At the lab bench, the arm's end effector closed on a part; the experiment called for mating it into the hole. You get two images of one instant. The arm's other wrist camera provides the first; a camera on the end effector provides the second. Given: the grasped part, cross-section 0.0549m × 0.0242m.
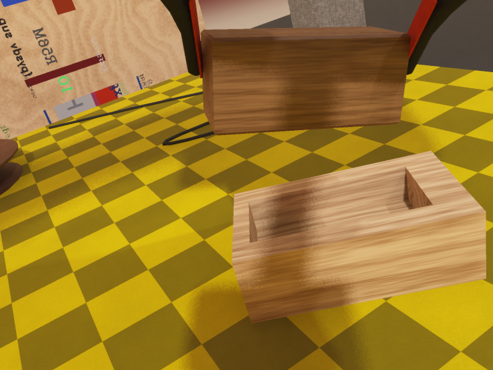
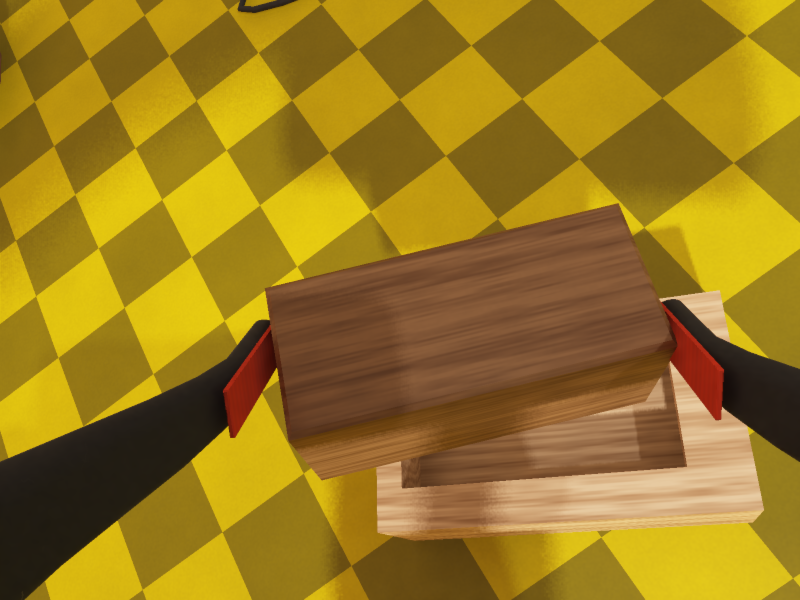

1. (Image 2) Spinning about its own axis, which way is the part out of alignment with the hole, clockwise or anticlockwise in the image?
It's out anticlockwise.
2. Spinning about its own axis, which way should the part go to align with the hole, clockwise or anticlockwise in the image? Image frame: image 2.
It should go clockwise.
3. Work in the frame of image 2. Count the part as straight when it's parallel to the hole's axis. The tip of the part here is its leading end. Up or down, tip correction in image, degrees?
Up 4°
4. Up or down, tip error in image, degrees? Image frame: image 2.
Down 4°
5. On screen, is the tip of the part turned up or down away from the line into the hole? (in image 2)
down
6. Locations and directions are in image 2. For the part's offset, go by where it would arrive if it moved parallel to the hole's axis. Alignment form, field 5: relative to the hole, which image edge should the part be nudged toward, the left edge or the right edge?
Right edge
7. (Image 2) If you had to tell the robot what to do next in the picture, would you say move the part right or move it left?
I'd say move it right.
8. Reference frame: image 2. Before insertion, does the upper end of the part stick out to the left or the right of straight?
right
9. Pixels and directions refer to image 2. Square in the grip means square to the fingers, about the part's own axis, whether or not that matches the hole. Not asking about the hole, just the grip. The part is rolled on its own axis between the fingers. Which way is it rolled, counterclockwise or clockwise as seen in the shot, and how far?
Counterclockwise, 12°
